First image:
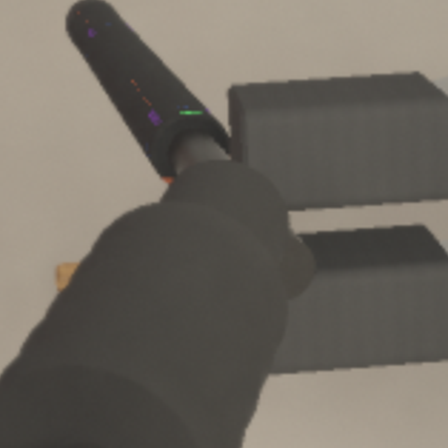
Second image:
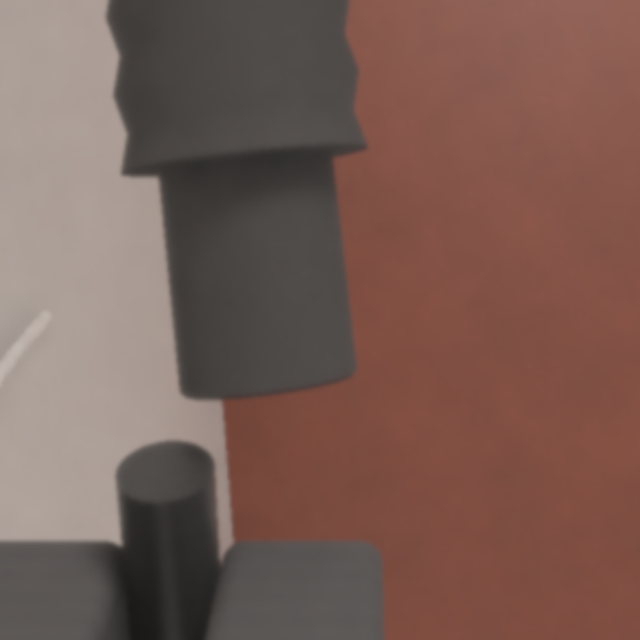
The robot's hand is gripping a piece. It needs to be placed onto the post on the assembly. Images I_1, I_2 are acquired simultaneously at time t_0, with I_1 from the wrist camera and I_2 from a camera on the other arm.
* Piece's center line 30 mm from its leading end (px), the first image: [132, 395]
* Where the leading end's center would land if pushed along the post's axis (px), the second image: [270, 417]
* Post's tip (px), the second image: [165, 470]

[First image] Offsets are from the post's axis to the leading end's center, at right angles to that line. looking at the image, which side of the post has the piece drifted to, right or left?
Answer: left

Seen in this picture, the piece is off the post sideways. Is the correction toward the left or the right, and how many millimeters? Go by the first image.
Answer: Toward the right, 6.1 mm
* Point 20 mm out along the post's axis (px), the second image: [144, 179]
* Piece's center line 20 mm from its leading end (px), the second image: [238, 94]
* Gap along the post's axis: 2.6 mm
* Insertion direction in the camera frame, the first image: [-0.18, -0.16, 0.97]

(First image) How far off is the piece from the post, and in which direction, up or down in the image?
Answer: 5.9 mm up

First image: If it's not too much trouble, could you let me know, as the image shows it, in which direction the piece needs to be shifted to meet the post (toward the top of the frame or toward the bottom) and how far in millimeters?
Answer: Toward the bottom of the frame, 5.9 mm
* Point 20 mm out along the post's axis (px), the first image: [345, 349]

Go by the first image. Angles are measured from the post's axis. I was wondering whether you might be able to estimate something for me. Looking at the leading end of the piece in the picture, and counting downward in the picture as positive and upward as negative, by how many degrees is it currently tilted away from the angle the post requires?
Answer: -8°

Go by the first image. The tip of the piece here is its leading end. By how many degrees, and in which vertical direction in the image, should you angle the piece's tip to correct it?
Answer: 8° down
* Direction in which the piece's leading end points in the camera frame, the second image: [0.12, 0.99, -0.10]

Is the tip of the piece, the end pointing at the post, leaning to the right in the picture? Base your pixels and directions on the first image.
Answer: Yes

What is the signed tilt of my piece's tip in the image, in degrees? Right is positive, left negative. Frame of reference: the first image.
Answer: 25°
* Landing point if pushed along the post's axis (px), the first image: [219, 211]
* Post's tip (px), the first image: [283, 269]
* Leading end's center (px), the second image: [269, 384]
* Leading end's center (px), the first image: [225, 220]

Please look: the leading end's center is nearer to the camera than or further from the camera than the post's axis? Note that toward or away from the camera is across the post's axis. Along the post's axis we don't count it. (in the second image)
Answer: Further

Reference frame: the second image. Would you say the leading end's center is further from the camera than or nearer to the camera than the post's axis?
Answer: Further
